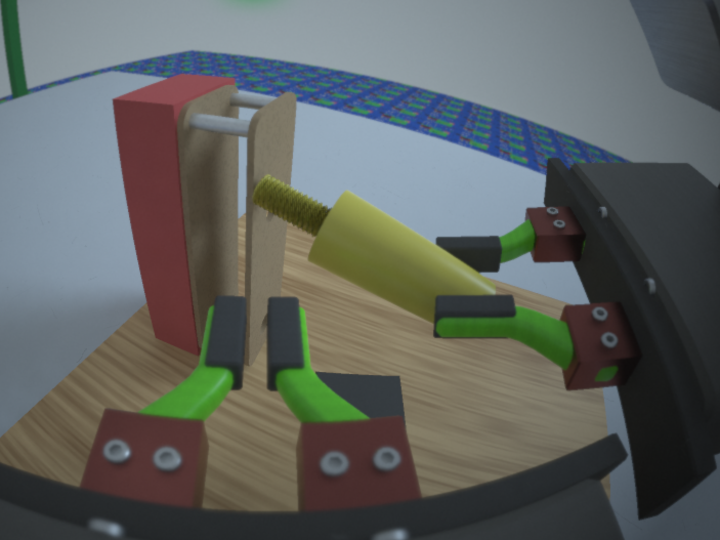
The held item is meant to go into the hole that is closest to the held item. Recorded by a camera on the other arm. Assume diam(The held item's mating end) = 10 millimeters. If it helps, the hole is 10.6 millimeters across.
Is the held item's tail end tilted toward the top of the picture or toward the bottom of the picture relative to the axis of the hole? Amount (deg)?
Down, 15°

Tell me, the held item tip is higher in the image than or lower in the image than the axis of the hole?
Higher

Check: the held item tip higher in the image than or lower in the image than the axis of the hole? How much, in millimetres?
Higher, 5.2 mm

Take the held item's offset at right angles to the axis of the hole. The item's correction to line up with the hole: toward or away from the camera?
Away

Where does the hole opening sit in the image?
(271, 208)

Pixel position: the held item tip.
(261, 188)

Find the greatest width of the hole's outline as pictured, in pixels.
30 px

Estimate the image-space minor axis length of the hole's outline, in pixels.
8 px

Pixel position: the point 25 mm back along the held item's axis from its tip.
(335, 229)

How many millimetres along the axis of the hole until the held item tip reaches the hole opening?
1.3 mm

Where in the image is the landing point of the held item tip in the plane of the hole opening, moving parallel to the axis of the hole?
(256, 187)
